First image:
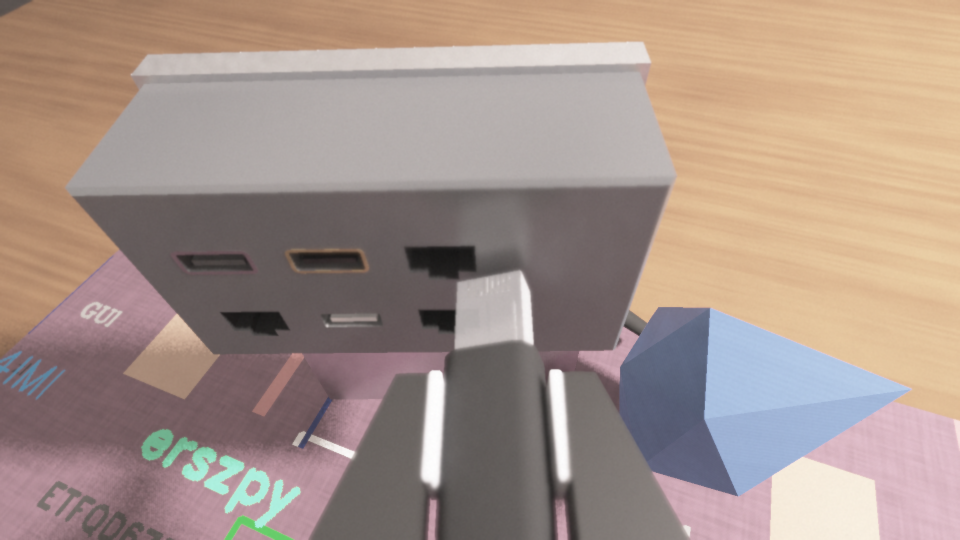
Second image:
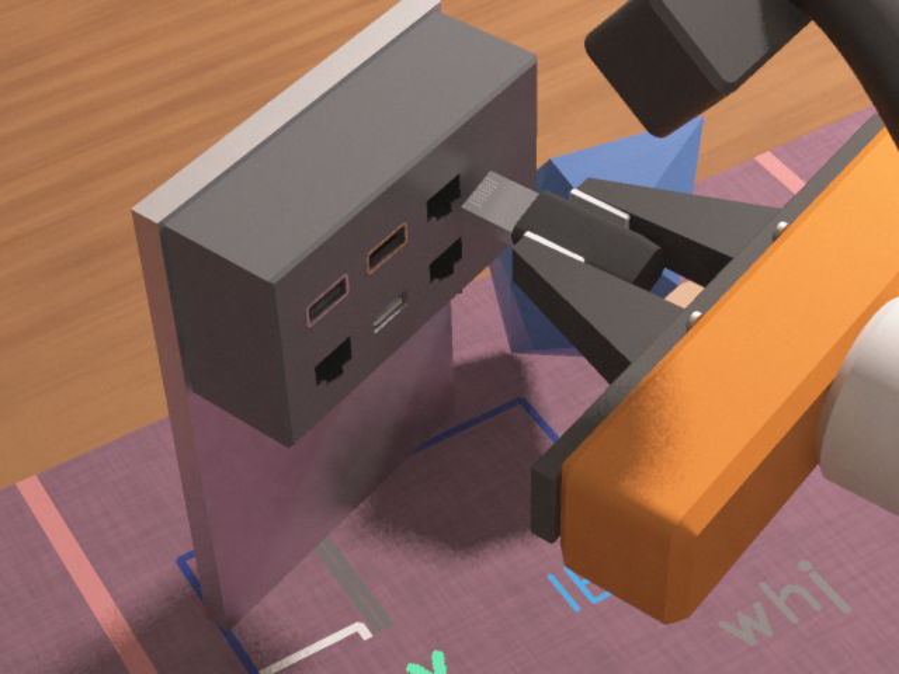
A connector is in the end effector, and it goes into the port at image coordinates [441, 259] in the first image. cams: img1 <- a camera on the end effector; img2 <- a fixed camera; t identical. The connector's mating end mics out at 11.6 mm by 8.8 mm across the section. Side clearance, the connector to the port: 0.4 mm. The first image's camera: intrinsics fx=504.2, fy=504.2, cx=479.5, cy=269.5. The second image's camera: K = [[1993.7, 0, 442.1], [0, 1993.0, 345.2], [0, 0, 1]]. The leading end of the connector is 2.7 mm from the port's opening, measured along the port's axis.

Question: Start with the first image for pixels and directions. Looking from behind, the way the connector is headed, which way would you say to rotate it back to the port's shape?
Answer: Clockwise.
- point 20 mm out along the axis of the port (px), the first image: (434, 359)
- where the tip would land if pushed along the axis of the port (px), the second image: (468, 192)
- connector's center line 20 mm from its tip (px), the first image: (495, 388)
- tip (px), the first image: (493, 286)
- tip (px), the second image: (478, 196)
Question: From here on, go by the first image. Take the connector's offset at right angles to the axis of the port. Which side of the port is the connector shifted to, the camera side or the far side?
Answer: The far side, 3.9 mm.
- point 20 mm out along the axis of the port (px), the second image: (514, 234)
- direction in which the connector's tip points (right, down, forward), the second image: [-0.79, -0.42, 0.45]
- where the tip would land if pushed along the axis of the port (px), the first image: (493, 274)
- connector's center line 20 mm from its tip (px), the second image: (548, 231)
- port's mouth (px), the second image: (443, 199)
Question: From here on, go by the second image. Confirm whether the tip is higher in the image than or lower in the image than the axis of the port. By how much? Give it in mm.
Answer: 3.9 mm higher
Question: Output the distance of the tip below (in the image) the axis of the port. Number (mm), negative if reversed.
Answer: -3.9
